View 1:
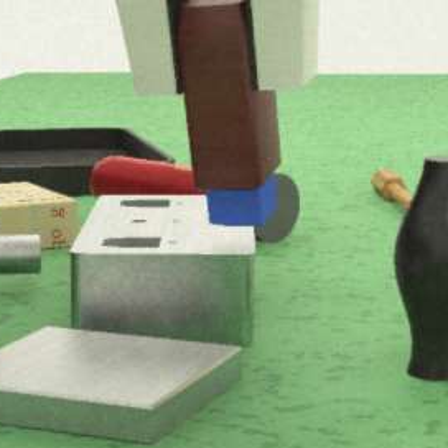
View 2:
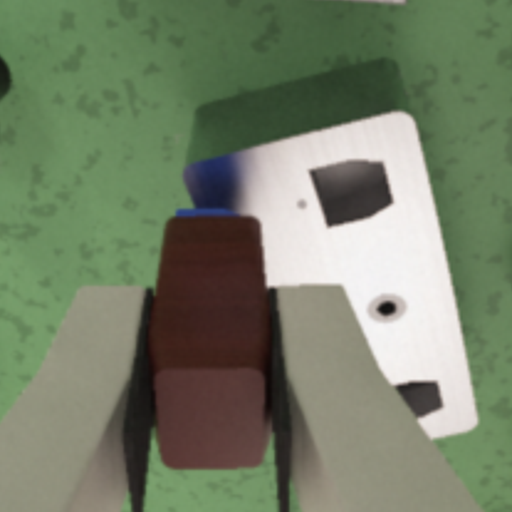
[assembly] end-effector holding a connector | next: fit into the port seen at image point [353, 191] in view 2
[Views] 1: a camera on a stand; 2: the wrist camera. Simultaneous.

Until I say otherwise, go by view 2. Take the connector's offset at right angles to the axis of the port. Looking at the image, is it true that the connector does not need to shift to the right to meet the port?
No

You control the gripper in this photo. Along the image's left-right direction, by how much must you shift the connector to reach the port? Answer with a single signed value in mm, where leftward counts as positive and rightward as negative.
-24.6 mm

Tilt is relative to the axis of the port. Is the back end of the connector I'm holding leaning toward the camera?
Yes.

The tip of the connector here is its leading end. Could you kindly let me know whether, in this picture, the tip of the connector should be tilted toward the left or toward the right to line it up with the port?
The tip should be tilted toward the right.

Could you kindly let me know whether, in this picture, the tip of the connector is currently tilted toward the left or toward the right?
The tip is tilted toward the left.

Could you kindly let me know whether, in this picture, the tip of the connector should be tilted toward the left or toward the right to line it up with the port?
The tip should be tilted toward the right.

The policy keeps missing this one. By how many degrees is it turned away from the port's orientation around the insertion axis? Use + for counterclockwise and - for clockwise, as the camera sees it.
-17°

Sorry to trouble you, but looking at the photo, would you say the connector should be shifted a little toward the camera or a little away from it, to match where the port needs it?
toward

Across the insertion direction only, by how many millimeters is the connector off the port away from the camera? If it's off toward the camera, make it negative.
+6.8 mm
